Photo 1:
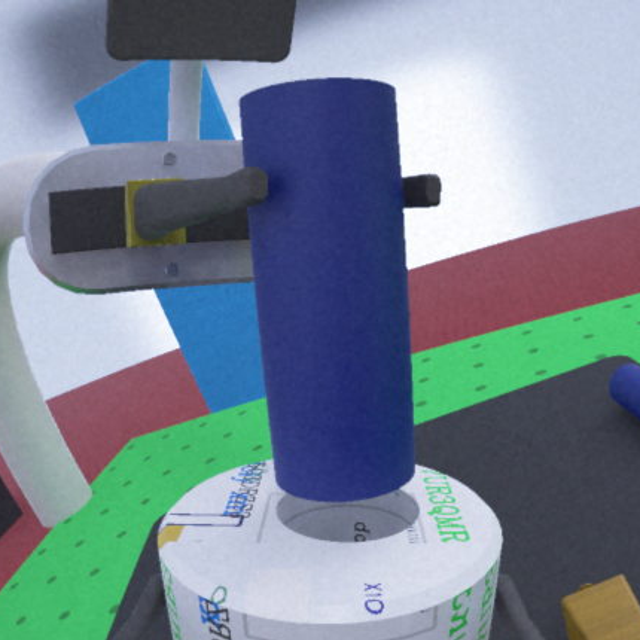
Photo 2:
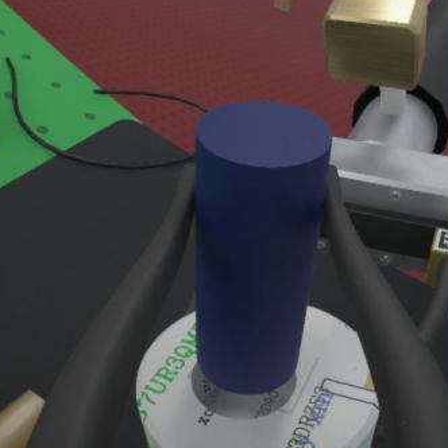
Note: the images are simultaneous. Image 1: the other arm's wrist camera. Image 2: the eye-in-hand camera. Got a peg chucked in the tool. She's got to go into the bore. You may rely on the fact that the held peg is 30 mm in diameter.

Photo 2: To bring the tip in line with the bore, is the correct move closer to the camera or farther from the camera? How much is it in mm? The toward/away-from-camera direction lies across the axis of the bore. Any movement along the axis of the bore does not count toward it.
Closer, 1.5 mm
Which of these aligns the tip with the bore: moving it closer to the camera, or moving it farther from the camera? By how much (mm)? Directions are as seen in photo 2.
Closer, 1.5 mm
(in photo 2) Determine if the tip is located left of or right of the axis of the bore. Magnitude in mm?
Right, 1.4 mm
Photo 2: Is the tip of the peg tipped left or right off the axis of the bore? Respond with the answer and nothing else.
Left
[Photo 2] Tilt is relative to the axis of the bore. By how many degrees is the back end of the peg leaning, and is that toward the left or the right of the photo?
4°, toward the right.
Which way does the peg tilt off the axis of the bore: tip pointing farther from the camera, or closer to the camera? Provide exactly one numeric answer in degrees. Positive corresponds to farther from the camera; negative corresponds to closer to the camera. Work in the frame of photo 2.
2
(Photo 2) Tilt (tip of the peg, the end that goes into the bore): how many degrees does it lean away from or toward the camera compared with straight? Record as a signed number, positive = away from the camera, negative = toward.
2°
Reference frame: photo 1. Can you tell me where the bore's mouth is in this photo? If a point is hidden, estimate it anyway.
(347, 507)
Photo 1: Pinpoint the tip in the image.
(345, 471)
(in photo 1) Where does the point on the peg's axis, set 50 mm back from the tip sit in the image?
(327, 231)
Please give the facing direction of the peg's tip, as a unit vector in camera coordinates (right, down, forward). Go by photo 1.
[0.07, 0.93, 0.35]
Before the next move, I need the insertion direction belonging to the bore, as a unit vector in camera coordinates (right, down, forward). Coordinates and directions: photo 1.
[0.00, 0.94, 0.35]
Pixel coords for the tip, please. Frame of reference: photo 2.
(247, 355)
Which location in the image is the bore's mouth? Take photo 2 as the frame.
(243, 377)
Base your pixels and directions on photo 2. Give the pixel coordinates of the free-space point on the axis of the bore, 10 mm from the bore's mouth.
(242, 357)
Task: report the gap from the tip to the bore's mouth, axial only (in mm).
9.5 mm
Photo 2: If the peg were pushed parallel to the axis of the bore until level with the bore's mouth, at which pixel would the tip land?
(248, 373)
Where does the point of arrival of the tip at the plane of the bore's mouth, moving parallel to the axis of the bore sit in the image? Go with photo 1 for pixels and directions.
(345, 511)
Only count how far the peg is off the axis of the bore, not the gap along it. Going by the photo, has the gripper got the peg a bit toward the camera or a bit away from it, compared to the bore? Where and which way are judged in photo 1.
A bit toward the camera, 2.0 mm.
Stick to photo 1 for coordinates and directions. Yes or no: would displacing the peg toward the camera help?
No
